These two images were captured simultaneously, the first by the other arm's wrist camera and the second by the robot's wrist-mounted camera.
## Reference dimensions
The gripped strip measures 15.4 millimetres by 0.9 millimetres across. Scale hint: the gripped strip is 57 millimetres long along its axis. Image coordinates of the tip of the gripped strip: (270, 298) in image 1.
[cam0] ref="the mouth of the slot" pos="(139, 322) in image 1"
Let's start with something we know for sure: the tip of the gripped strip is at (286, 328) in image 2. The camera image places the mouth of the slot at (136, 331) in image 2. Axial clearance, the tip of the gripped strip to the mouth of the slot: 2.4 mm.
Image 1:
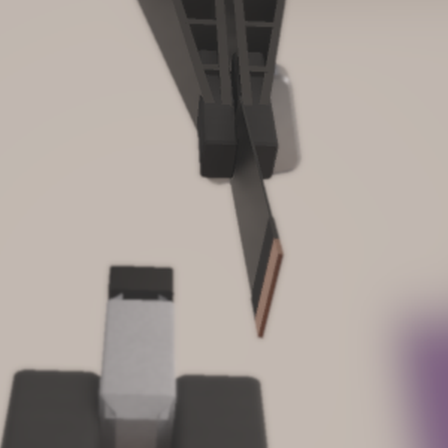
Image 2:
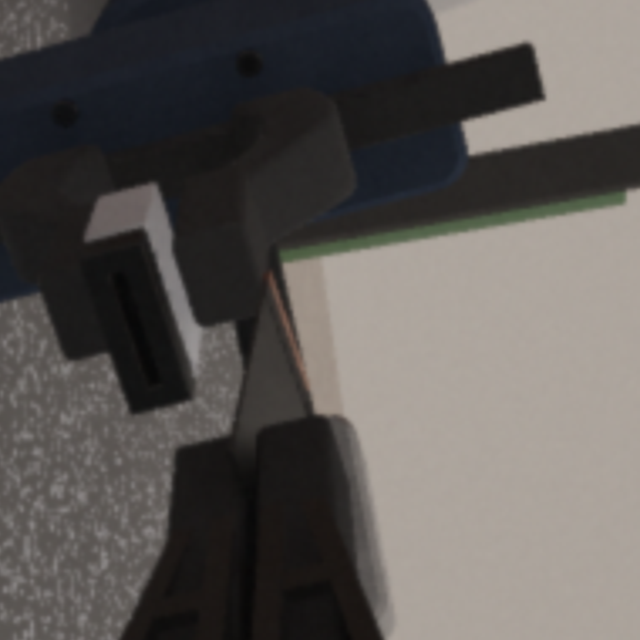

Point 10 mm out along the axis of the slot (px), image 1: (141, 275)
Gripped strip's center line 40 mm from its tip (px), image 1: (242, 170)
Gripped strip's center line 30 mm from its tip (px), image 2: (274, 416)
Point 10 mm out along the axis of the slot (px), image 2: (128, 367)
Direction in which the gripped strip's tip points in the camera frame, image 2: [0.06, -0.17, 0.98]
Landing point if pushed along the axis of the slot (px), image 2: (286, 320)
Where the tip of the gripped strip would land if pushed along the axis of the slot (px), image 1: (271, 310)
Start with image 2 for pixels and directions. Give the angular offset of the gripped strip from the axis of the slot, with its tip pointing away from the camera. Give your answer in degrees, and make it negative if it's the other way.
+7
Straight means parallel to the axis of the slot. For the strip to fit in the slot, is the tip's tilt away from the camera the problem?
Yes
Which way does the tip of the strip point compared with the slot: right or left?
Right
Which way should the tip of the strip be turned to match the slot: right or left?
Left
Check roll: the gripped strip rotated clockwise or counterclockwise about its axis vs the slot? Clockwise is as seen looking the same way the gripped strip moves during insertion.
Counterclockwise
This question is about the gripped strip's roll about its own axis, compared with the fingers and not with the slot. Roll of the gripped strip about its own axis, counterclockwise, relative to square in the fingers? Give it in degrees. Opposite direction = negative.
+4
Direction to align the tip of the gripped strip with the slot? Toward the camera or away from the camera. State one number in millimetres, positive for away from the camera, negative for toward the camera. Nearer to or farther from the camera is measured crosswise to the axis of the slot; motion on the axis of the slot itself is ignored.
+3.6
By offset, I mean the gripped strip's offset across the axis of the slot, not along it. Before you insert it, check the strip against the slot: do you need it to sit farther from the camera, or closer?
Farther
